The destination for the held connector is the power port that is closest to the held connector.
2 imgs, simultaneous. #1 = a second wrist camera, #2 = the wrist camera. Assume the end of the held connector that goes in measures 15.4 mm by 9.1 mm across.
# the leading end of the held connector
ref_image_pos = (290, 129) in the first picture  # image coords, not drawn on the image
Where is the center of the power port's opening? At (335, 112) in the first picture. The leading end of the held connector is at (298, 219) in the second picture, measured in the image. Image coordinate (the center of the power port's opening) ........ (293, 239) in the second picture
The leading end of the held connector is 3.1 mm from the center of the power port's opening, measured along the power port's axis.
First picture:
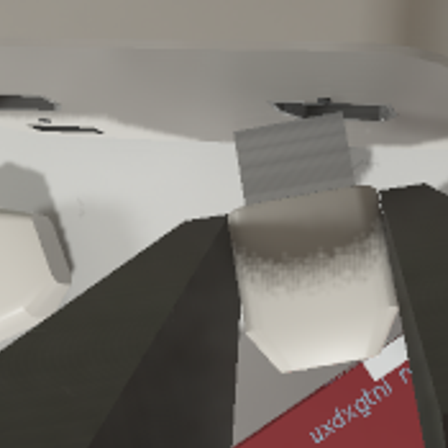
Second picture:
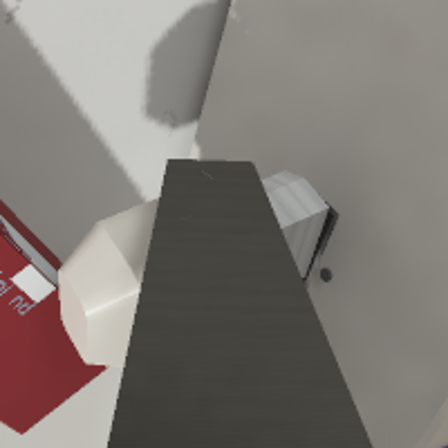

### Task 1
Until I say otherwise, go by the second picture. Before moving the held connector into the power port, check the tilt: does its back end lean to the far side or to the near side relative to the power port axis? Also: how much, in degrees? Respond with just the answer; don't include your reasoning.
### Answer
far side, 11°

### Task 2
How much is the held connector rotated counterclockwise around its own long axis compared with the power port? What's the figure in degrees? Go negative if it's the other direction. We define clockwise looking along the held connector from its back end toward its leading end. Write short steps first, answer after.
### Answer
Across its leading end, its midline runs from (278, 196) to (317, 243)
Matched to the power port, that would run from (278, 199) to (318, 240)
So it's rolled about 8° clockwise
Answer: -8

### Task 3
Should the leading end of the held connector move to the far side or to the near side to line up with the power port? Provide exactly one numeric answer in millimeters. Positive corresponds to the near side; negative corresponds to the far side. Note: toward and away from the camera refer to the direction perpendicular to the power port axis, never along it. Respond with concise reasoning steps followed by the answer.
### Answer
The second picture: leading end at (298, 219), power port at (293, 239)
The first picture: leading end at (290, 129), power port at (335, 112)
Let g be the gap along the axis, d the offset away from the second picture's camera, and s the offset downward in the second picture
s ≈ -2.5 mm
In the second picture it looks -1.2 mm out along the axis: 0.78 g + 0.63 d + 0.01 s = -1.2
In the first picture it looks -6.2 mm across the axis (right is positive): 0.86 d + 0.51 s = -6.2
Solving: g = 3.1 mm, d = -5.7 mm
Answer: -5.7

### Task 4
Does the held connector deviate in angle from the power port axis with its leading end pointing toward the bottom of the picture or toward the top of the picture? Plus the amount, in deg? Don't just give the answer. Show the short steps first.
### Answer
Leading end at (298, 219)
30 mm back along its center line: (99, 306)
If it were straight, that would be at (102, 263)
The difference has a component of 42.2 px toward the bottom of the picture
At about 8.3 px/mm, that's 42.2 / 8.3 = 5.1 mm
Its back end leans asin(5.1 / 30) = 10° that way, so its leading end points toward the top of the picture
Answer: up, 10°
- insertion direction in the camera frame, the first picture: [0.08, -0.99, 0.12]
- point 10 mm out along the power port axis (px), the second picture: (237, 252)
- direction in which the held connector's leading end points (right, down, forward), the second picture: [0.88, -0.37, 0.31]
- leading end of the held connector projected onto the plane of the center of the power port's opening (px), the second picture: (315, 215)
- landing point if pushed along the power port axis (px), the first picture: (292, 107)

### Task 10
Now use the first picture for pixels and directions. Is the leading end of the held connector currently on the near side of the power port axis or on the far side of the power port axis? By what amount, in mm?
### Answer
near side, 0.6 mm

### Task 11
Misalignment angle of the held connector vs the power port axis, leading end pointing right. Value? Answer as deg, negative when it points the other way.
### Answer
-14

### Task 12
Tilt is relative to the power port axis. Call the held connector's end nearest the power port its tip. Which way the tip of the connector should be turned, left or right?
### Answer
It should be turned to the right.

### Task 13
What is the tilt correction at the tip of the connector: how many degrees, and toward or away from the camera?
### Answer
3° toward the camera

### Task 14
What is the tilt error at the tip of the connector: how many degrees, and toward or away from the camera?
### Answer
3° away from the camera
